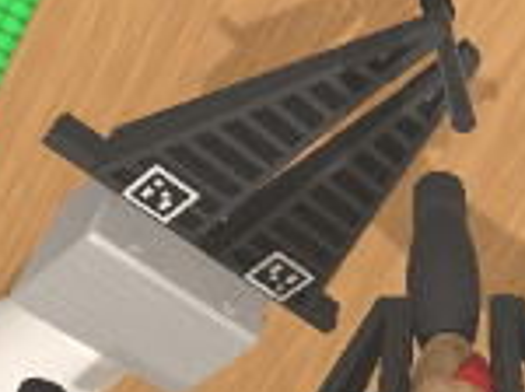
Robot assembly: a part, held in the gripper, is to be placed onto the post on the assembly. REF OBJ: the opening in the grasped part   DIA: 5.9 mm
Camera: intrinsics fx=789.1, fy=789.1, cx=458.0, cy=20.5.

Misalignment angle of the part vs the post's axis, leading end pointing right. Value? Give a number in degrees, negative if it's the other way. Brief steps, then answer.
Leading end at [438, 192]
30 mm back along its center line: [443, 291]
If it were straight, that would be at [454, 296]
The difference has a component of 9.6 px left
At about 5.68 px/mm, that's 9.6 / 5.68 = 1.7 mm
Its tail end leans asin(1.7 / 30) = 3° that way, so its leading end points right
Answer: 3
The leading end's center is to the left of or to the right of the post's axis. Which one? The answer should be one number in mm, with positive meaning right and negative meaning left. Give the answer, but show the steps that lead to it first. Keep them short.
Leading end at [438, 192], post at [463, 122]
Gap along the axis ≈ 12.2 mm
Pushed straight on, it lands at [433, 158]
Its miss has a component of 36.4 px left
Scale that way ≈ 4.49 px/mm
Offset = 36.4 / 4.49 = 8.1 mm
Answer: -8.1
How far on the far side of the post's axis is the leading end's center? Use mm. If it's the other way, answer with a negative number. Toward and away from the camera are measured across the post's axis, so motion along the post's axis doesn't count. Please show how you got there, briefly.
Leading end at [438, 192], post at [463, 122]
Gap along the axis ≈ 12.2 mm
Pushed straight on, it lands at [433, 158]
Its miss has a component of 29.2 px to the far side
Scale that way ≈ 3.75 px/mm
Offset = 29.2 / 3.75 = 7.8 mm
Answer: 7.8
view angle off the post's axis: 33 deg
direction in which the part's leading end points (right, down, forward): [-0.05, -0.38, 0.92]
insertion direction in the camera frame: [-0.12, -0.42, 0.90]
